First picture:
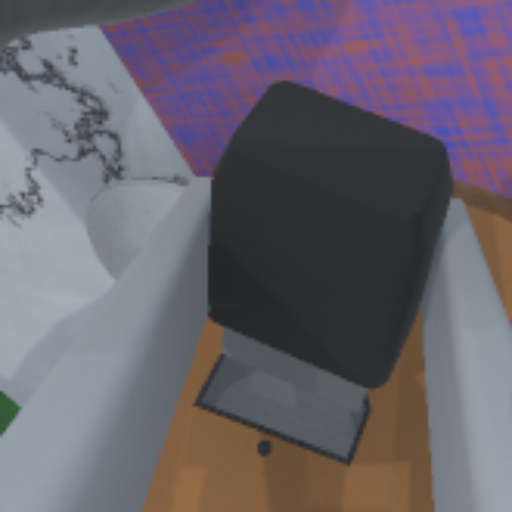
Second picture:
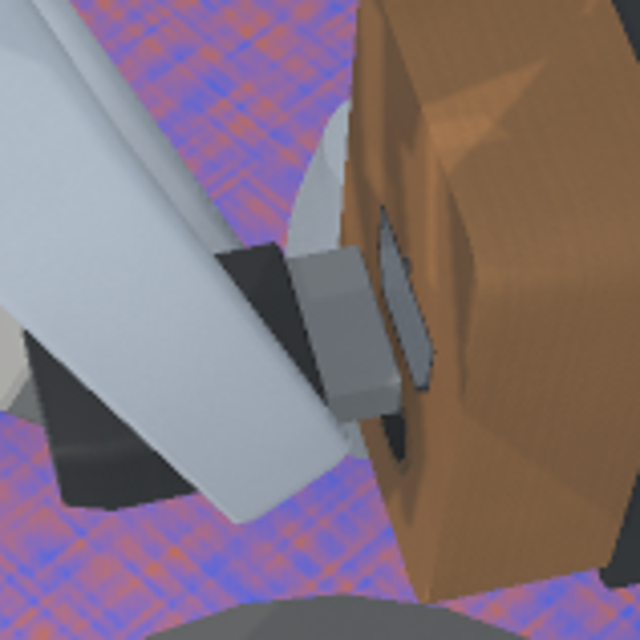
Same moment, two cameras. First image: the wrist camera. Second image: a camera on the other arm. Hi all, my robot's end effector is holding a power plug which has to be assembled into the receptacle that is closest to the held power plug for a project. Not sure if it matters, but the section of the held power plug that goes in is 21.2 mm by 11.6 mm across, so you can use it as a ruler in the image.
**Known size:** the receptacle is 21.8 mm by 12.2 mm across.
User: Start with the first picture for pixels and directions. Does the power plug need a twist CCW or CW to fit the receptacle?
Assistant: It needs a 3° twist CCW.
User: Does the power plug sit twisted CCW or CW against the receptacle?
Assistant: It sits twisted 3° CW.
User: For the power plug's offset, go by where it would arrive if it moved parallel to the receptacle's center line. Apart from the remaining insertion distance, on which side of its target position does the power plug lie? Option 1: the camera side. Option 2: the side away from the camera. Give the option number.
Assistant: 2
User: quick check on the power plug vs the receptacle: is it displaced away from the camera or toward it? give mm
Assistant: away from the camera, 4.9 mm
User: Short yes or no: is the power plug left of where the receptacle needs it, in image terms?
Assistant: No
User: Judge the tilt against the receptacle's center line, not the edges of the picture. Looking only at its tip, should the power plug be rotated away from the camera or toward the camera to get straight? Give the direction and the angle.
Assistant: Away from the camera, 2°
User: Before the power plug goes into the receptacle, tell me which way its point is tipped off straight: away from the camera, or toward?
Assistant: Toward
